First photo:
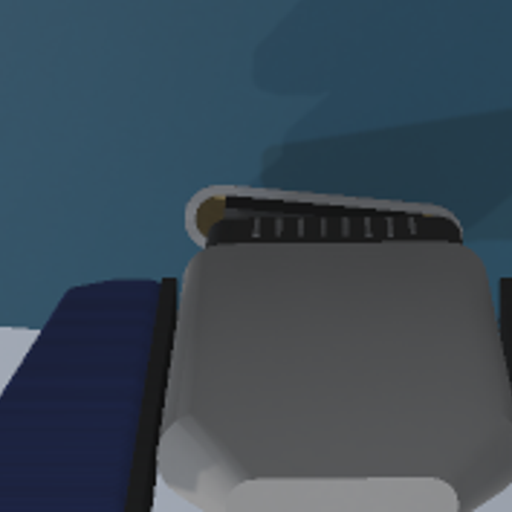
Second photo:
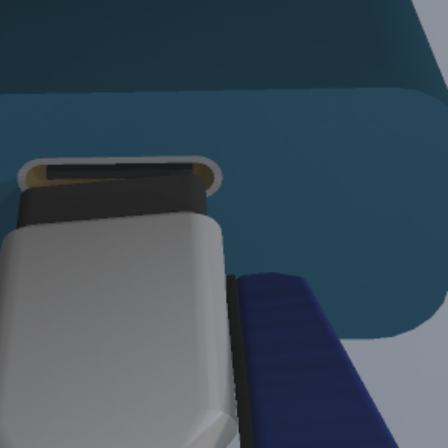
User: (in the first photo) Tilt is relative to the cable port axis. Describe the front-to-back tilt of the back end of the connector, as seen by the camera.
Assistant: Leaning toward the camera
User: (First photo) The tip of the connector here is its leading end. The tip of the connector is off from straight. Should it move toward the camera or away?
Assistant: toward
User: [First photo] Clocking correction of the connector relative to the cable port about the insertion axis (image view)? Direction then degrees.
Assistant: CW 6 deg
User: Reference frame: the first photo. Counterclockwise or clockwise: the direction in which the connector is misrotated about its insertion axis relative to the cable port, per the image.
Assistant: counterclockwise
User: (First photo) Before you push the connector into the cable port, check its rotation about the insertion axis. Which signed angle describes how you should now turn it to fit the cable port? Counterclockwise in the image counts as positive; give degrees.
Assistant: -6°
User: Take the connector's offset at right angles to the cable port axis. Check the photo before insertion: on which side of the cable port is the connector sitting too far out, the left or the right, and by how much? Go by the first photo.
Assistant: The right, 1.0 mm
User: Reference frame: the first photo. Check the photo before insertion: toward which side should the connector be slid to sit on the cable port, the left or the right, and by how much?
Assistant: The left, 1.0 mm
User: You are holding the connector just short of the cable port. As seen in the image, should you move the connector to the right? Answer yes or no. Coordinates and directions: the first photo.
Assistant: No
